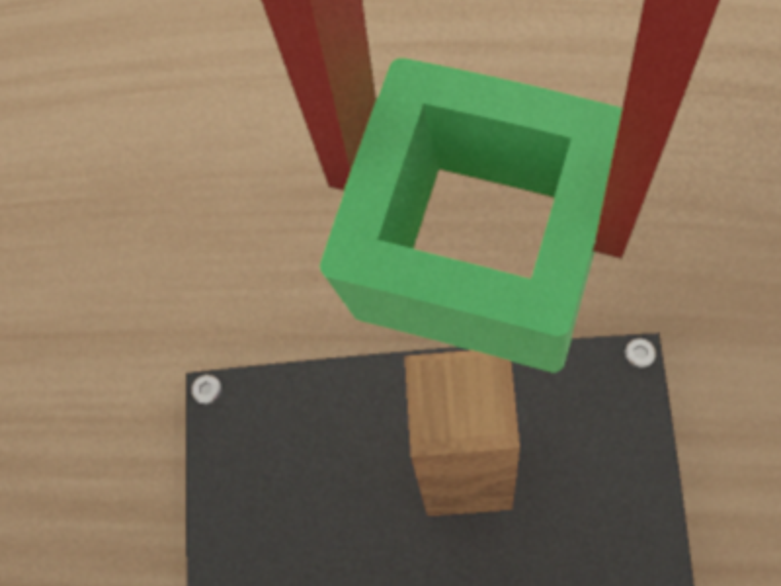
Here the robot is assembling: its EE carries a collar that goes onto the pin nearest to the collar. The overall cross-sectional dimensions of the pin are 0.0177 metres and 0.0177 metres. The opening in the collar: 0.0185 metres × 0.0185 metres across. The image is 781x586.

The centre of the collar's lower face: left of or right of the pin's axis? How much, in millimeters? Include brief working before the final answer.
Lower end at (484, 244), pin at (460, 397)
Gap along the axis ≈ 30.6 mm
Pushed straight on, it lands at (484, 331)
Its miss has a component of 26.1 px right
Scale that way ≈ 6.04 px/mm
Offset = 26.1 / 6.04 = 4.3 mm
=> Right, 4.3 mm
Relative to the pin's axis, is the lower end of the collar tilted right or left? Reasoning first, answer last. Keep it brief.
Lower end at (484, 244)
20 mm back along its center line: (476, 190)
If it were straight, that would be at (483, 165)
The difference has a component of 8.9 px left
At about 8.41 px/mm, that's 8.9 / 8.41 = 1.1 mm
Its rear end leans asin(1.1 / 20) = 3° that way, so its lower end points right
=> Right
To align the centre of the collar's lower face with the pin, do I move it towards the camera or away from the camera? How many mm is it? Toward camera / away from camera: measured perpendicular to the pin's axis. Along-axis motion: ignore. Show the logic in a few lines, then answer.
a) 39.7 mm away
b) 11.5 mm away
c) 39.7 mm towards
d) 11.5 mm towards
Lower end at (484, 244), pin at (460, 397)
Gap along the axis ≈ 30.6 mm
Pushed straight on, it lands at (484, 331)
Its miss has a component of 64.3 px away from the camera
Scale that way ≈ 5.6 px/mm
Offset = 64.3 / 5.6 = 11.5 mm
=> d
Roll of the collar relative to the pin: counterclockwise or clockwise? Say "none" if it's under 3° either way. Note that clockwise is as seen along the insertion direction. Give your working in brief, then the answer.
Across its lower end, its midline runs from (381, 219) to (589, 272)
Matched to the pin, that would run from (376, 256) to (592, 235)
So it's rolled about 21° clockwise
=> Clockwise
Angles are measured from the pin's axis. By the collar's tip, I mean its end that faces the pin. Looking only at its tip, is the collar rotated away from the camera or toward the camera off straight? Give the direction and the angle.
Away from the camera, 10°
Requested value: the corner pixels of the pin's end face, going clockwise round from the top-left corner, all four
(416, 361), (498, 355), (506, 433), (421, 440)
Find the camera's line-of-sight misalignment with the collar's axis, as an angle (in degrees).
19°
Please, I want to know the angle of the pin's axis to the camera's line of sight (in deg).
20°
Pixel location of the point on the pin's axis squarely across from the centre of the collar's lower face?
(455, 320)
